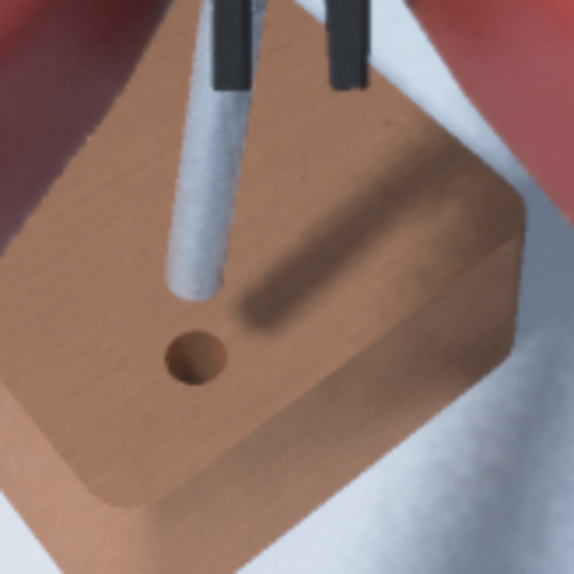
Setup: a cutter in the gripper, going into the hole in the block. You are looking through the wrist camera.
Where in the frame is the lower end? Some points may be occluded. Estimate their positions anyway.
(193,281)
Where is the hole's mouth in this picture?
(196,357)
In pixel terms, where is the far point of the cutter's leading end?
(192,263)
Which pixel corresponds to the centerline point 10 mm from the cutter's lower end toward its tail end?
(207,185)
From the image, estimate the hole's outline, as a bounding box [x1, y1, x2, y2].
[165, 330, 227, 385]
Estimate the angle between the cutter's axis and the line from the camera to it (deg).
43
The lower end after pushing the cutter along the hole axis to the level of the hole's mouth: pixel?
(195,375)
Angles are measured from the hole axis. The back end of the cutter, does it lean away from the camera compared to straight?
Yes
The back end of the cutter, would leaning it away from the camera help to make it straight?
No
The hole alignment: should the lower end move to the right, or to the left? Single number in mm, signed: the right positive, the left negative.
0.1
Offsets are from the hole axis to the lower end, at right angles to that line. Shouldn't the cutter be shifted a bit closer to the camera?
No
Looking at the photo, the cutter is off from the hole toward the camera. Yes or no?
Yes
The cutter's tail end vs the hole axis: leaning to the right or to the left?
Right
